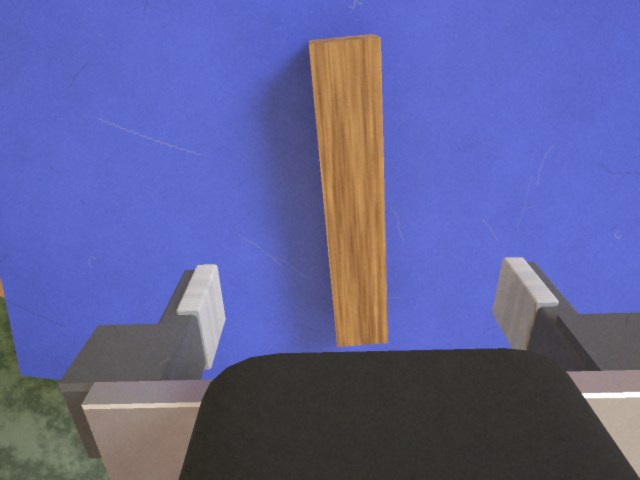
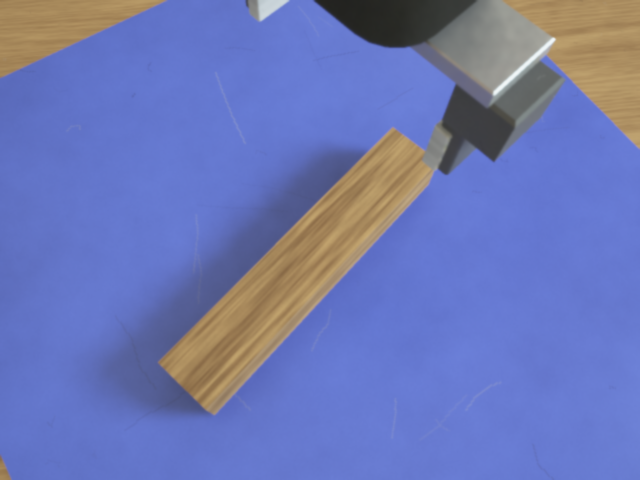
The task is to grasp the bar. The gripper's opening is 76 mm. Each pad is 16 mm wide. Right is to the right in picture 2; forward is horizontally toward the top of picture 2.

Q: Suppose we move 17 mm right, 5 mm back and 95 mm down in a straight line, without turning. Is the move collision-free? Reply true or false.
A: true
